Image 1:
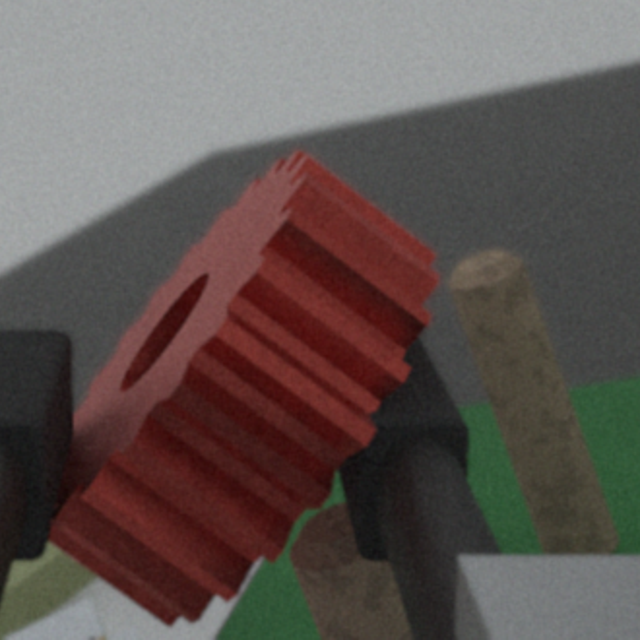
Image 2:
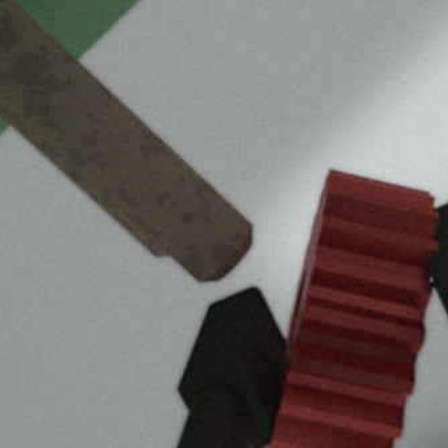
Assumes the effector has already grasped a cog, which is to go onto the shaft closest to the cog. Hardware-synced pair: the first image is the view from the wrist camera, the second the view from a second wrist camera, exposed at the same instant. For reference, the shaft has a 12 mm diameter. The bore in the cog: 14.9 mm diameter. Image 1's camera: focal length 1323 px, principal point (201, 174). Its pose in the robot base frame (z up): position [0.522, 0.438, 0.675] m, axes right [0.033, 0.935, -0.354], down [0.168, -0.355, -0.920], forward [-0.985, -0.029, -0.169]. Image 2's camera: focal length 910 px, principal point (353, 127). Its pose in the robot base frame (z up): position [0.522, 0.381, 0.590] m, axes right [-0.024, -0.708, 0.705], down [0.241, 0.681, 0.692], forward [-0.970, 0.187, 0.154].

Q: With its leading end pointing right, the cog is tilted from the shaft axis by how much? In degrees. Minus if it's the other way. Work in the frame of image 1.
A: 31.4
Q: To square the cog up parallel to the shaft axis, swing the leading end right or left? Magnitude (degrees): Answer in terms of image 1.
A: Left, 31.4 degrees
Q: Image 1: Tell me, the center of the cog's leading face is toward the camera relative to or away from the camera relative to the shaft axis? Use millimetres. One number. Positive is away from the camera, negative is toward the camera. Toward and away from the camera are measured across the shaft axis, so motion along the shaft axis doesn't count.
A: -1.5
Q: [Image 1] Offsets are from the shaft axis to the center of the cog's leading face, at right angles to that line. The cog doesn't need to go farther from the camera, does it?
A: Yes, it does.
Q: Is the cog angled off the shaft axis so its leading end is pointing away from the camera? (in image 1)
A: No
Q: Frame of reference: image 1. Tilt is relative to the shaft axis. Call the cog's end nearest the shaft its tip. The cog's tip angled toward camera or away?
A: toward
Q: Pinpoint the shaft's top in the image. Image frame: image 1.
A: (336, 521)
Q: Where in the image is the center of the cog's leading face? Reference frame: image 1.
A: (290, 425)
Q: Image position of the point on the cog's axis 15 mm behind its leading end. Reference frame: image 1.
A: (174, 339)
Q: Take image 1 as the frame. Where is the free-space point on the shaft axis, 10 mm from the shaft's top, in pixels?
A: (304, 437)
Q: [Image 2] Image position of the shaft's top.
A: (235, 261)
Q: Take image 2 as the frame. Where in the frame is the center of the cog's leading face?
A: (295, 315)
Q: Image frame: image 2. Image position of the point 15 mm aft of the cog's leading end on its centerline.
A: (389, 336)
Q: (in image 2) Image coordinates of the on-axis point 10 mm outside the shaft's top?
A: (281, 304)
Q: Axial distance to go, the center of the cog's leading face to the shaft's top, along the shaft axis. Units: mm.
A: 12.3 mm
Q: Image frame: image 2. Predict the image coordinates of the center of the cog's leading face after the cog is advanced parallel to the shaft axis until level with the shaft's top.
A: (237, 261)
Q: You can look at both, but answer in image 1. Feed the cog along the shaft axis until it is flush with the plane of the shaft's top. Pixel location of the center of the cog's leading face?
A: (330, 530)
